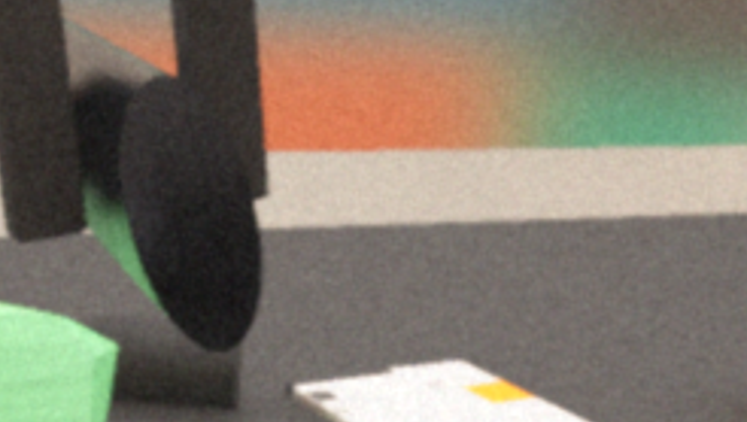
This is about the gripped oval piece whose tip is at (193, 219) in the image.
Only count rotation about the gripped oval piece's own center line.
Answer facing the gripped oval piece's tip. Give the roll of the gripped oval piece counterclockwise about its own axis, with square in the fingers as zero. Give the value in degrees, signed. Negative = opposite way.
11
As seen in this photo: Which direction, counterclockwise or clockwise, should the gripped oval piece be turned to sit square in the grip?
Clockwise
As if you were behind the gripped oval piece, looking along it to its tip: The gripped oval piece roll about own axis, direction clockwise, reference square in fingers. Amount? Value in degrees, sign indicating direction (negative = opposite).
11
